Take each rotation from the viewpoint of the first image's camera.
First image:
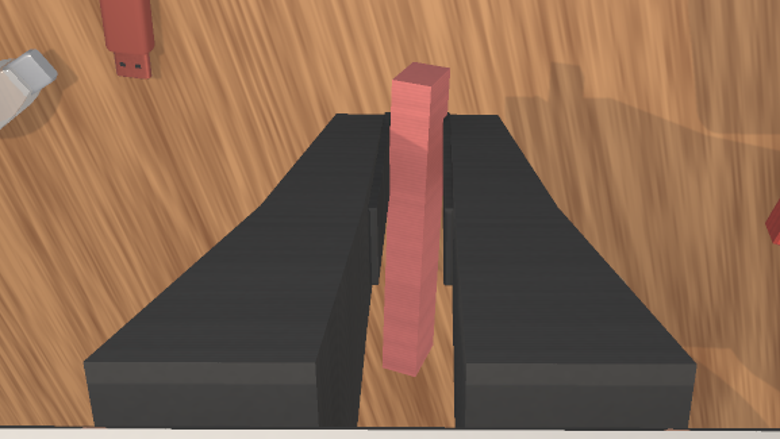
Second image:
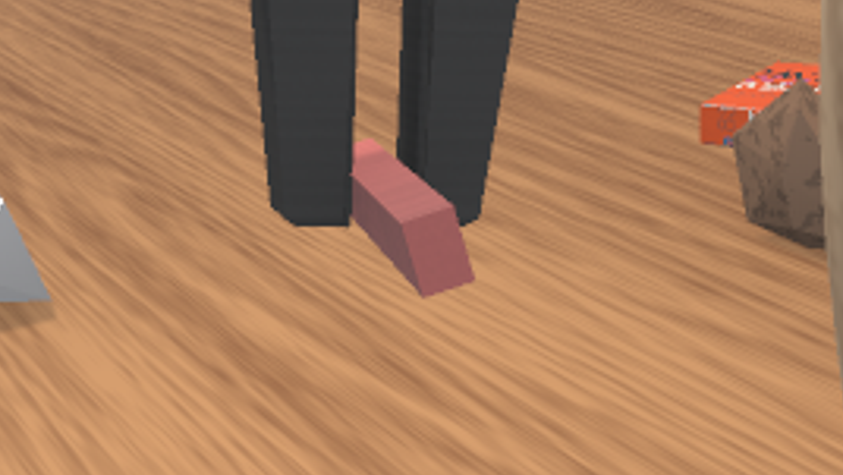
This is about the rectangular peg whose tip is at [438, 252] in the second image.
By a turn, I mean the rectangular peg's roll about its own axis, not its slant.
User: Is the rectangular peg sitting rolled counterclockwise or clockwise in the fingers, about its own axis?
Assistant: Clockwise
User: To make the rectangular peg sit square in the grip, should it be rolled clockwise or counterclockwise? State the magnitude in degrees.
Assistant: 19° counterclockwise
